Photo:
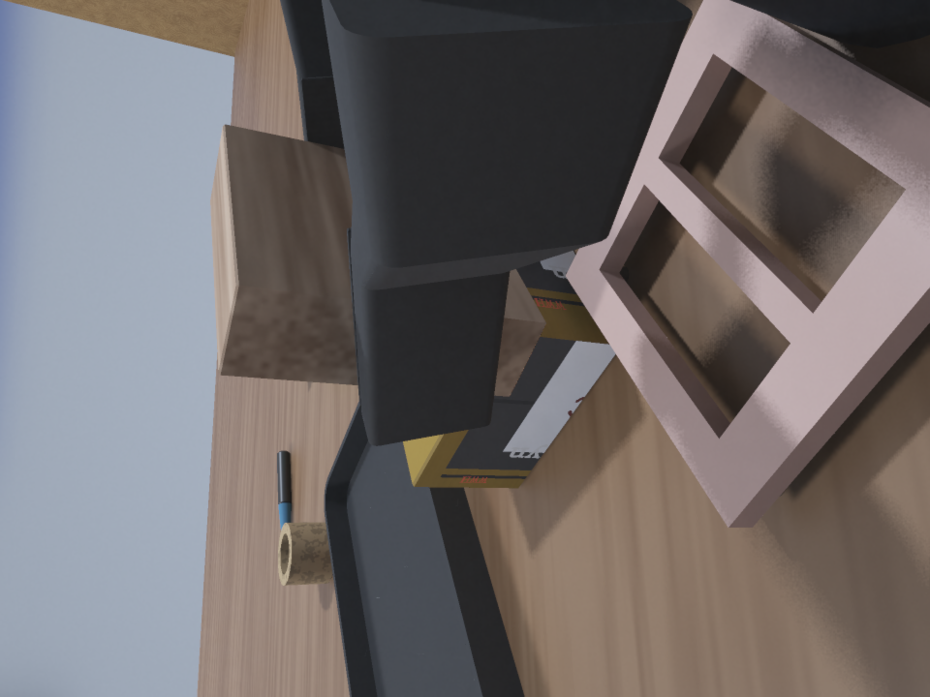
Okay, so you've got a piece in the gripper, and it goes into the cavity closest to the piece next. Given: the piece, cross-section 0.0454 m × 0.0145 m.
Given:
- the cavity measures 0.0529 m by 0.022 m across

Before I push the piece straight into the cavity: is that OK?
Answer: Yes. It's lined up and straight, so guide it straight in.
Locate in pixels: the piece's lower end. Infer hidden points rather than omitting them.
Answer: (485, 274)
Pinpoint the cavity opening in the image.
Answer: (678, 300)
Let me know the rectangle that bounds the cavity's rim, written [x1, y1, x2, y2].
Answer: [599, 184, 790, 438]
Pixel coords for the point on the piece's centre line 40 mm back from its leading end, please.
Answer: (244, 238)
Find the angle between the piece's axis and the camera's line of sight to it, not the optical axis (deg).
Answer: 65 degrees
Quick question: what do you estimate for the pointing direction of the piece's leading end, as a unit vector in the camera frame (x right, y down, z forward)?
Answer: [0.90, 0.09, 0.42]
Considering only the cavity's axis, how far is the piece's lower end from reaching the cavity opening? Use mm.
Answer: 41.8 mm
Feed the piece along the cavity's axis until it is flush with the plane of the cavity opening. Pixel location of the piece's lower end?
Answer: (676, 302)
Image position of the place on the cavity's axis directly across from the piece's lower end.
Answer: (486, 271)
